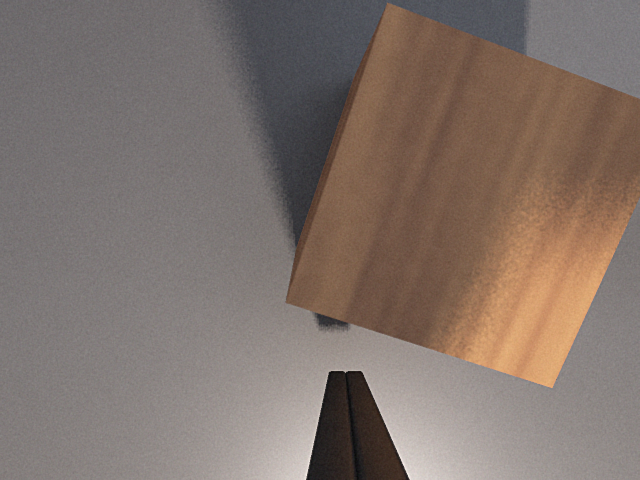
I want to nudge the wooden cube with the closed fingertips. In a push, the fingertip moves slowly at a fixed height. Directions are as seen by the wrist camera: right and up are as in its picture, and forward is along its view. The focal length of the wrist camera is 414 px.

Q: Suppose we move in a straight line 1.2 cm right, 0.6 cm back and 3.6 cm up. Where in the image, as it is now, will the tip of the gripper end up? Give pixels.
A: (390, 261)

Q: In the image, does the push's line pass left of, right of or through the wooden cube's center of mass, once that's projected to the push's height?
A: Through it

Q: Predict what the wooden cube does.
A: It slides along with almost no turn.

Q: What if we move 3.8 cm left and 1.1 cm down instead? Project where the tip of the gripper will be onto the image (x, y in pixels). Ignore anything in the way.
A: (216, 419)

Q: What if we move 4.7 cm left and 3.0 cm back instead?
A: (143, 429)
